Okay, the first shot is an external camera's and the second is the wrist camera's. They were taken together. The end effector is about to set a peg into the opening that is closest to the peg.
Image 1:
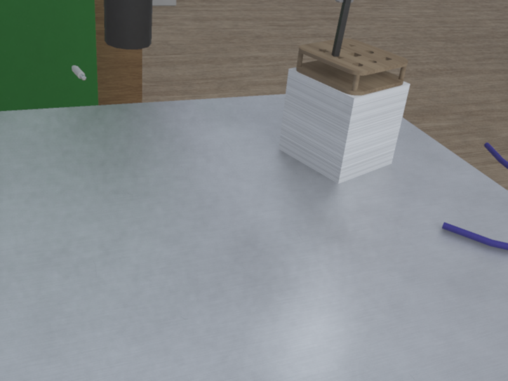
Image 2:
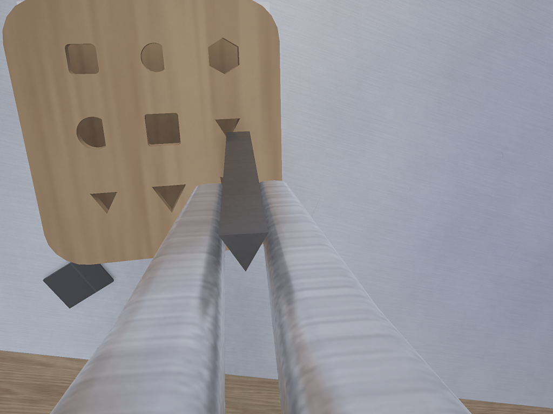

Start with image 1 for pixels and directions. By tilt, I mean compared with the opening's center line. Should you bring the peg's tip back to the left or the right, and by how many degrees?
The right, 2.6°
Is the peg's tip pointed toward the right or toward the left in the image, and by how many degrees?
Toward the left, 2.6°
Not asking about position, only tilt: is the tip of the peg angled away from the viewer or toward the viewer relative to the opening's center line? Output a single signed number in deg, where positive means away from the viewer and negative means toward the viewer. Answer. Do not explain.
-6.0
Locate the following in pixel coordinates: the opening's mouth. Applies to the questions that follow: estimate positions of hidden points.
[340, 57]
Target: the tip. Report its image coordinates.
[334, 56]
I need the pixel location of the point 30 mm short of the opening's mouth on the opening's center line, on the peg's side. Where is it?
[345, 25]
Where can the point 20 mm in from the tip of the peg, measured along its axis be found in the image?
[339, 34]
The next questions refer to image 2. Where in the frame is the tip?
[238, 138]
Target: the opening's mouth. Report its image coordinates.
[228, 126]
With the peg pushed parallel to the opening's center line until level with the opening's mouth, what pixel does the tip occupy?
[238, 137]
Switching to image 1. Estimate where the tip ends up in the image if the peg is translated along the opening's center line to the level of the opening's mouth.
[334, 56]
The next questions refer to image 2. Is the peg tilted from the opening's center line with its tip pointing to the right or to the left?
Right
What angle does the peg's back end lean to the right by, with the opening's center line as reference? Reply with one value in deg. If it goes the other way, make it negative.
-6.2
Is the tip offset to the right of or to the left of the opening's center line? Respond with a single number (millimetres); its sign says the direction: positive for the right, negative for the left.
3
